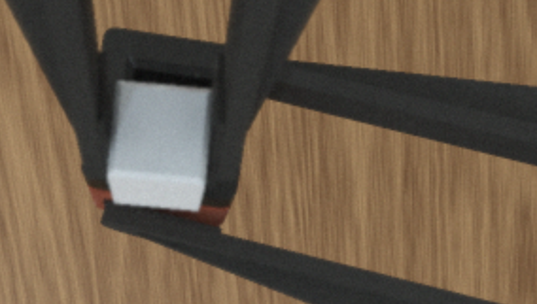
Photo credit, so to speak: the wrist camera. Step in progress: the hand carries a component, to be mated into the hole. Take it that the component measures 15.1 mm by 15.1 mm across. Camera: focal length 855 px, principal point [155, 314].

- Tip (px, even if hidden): [160, 166]
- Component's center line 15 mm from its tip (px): [160, 144]
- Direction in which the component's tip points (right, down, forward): [0.00, 0.07, 1.00]
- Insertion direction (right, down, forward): [0.00, 0.07, 1.00]
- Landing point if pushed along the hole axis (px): [160, 168]
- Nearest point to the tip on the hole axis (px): [169, 111]
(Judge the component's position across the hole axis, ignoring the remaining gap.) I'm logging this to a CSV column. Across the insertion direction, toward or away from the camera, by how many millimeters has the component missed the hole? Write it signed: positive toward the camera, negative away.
10.3
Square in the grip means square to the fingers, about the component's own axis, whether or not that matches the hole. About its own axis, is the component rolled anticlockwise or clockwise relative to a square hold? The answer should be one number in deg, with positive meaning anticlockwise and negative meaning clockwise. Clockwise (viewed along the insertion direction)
-5.1
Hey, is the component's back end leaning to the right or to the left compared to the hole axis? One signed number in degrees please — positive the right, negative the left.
0.0
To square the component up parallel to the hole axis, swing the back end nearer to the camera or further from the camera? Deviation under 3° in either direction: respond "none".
none
